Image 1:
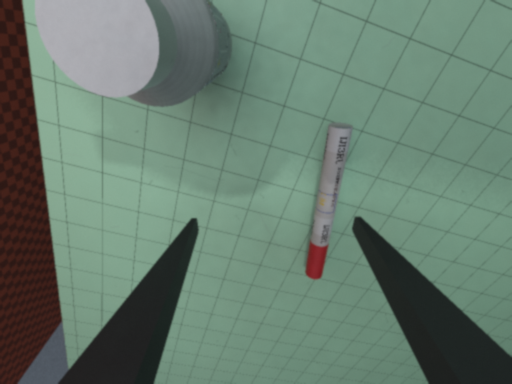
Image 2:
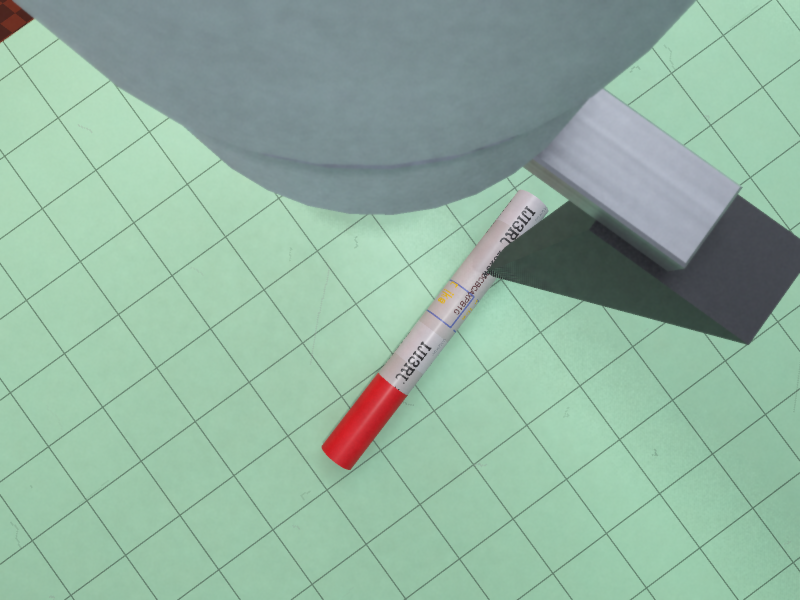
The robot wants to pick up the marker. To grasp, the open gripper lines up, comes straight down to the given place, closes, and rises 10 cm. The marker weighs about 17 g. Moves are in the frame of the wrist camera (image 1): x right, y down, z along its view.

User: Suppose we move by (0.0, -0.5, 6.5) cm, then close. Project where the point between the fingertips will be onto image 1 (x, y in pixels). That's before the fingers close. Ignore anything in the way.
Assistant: (269, 207)

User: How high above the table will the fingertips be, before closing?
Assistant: 0.4 cm

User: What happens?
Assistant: A finger hits the marker on the way in.

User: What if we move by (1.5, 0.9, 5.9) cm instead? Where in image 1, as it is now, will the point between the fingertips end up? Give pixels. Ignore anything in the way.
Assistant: (288, 225)

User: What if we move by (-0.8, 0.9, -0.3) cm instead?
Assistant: (260, 239)
